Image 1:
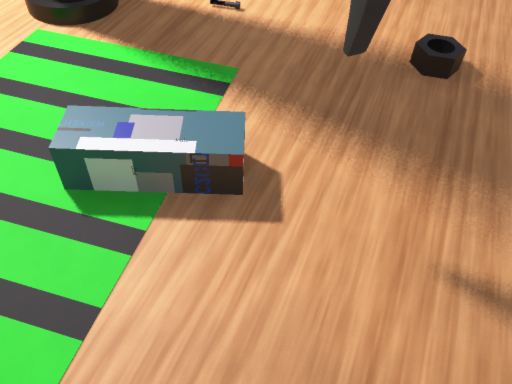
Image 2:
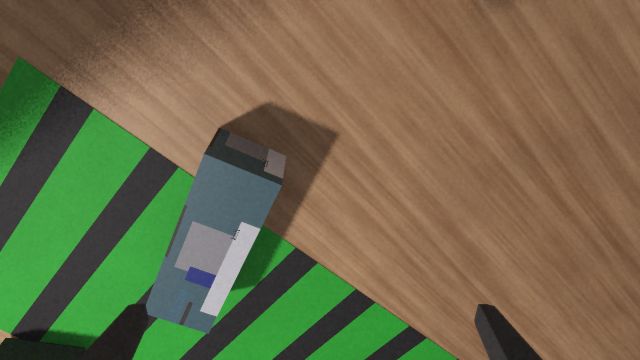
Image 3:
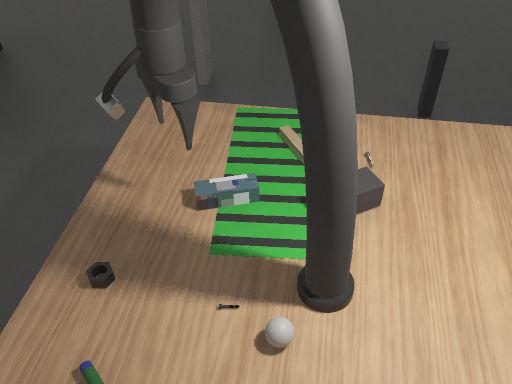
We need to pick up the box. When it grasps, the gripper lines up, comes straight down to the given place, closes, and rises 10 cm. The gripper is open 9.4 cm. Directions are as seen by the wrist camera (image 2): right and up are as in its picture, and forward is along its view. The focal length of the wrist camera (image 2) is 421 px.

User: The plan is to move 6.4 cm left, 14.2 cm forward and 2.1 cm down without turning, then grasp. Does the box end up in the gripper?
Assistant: Yes.
